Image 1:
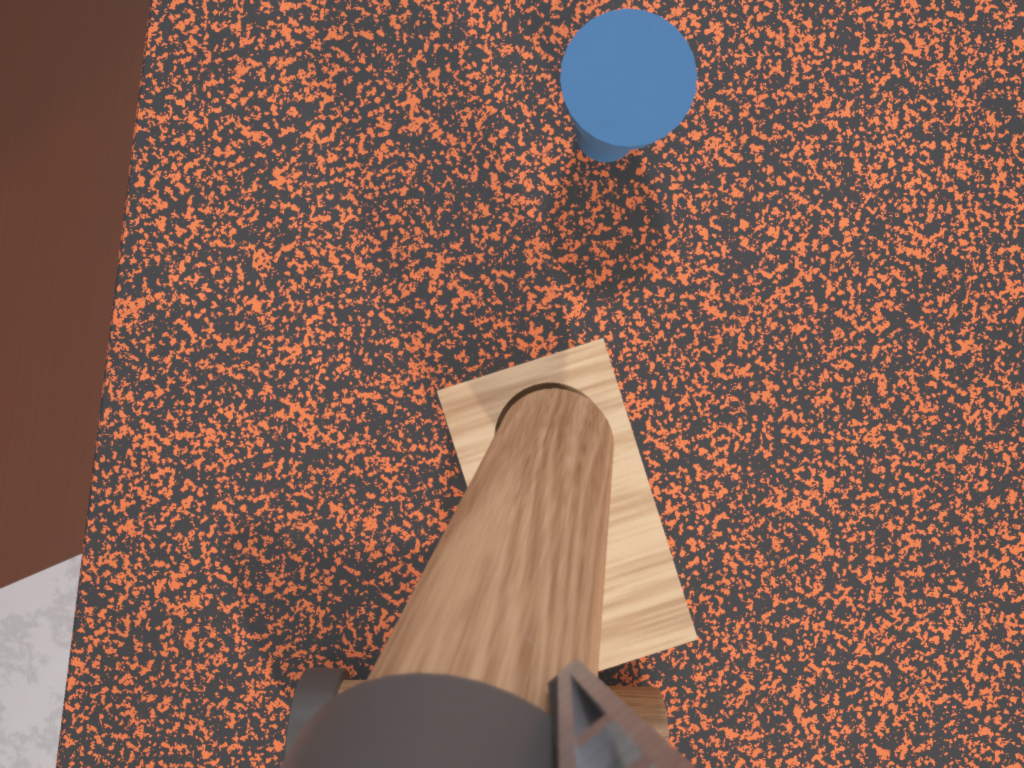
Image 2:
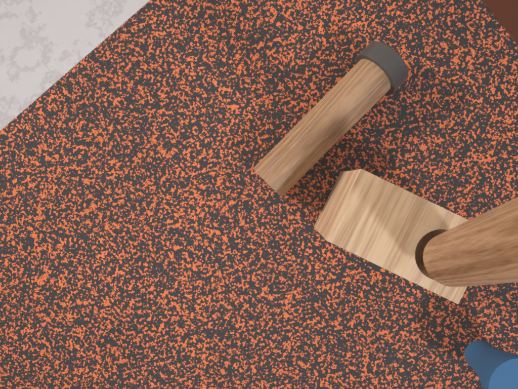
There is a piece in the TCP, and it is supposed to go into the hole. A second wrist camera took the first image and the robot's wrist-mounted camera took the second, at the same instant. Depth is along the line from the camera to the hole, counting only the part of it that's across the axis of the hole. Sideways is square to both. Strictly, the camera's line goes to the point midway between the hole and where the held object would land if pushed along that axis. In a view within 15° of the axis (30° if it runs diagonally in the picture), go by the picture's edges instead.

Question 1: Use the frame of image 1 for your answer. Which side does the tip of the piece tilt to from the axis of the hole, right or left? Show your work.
Tip at [555, 443]
50 mm back along its center line: [527, 542]
If it were straight, that would be at [575, 471]
The difference has a component of 47.6 px left
At about 5.41 px/mm, that's 47.6 / 5.41 = 8.8 mm
Its tail end leans asin(8.8 / 50) = 10° that way, so its tip points right
Answer: Right

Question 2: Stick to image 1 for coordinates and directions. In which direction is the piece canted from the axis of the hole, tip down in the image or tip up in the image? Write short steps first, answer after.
Tip at [555, 443]
50 mm back along its center line: [527, 542]
If it were straight, that would be at [575, 471]
The difference has a component of 74.2 px down in the image
At about 5.4 px/mm, that's 74.2 / 5.4 = 13.7 mm
Its tail end leans asin(13.7 / 50) = 16° that way, so its tip points up in the image
Answer: Up

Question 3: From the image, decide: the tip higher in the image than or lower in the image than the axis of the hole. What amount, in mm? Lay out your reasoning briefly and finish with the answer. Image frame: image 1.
Tip at [555, 443], hole at [550, 439]
Gap along the axis ≈ 11.9 mm
Pushed straight in, it lands at [552, 439]
Its miss has a component of 0.4 px down in the image
Scale that way ≈ 3.68 px/mm
Offset = 0.4 / 3.68 = 0.1 mm
Answer: Lower, 0.1 mm

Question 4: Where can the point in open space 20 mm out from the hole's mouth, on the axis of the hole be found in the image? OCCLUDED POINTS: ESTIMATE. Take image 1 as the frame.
[556, 446]

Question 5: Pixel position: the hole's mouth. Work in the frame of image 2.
[441, 255]

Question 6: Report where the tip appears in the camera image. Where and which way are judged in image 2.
[450, 259]

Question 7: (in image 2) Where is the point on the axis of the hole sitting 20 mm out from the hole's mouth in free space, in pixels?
[459, 262]

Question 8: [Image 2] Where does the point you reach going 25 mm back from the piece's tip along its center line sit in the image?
[471, 254]

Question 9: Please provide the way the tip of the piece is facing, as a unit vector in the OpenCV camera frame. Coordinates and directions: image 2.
[0.12, 0.29, 0.95]

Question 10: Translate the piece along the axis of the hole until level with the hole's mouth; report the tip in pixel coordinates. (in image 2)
[440, 255]

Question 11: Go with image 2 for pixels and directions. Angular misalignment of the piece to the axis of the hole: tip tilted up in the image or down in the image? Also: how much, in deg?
Down, 15°
